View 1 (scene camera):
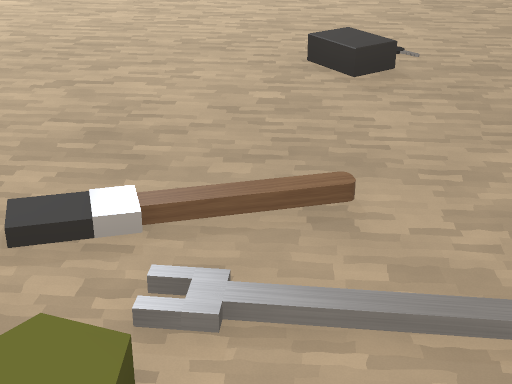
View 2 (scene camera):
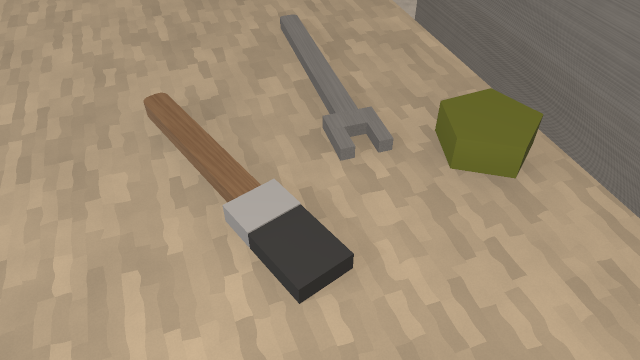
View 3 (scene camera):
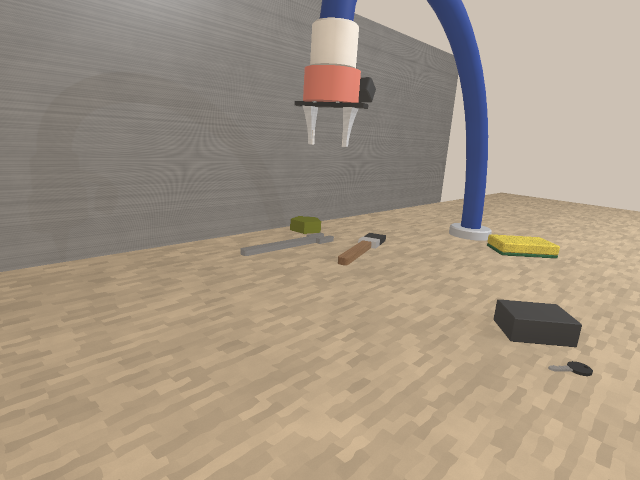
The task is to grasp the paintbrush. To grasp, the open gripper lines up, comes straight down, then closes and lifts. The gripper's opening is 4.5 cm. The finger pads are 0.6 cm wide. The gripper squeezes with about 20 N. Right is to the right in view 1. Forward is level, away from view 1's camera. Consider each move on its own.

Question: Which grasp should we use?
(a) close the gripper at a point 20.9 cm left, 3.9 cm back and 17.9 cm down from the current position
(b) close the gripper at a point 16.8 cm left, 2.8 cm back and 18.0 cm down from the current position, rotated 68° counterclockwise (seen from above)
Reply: (a)

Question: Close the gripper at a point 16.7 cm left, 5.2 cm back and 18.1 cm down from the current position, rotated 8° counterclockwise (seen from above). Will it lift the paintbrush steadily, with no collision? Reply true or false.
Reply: false

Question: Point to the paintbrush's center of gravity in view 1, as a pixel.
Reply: [161, 205]

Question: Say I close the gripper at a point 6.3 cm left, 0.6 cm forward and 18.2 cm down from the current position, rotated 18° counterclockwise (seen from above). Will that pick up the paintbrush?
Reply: No

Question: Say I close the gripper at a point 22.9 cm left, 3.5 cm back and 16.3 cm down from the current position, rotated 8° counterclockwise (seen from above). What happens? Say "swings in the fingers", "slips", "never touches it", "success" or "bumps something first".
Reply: never touches it

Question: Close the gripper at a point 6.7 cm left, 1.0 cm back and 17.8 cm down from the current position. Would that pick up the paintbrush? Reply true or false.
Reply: true
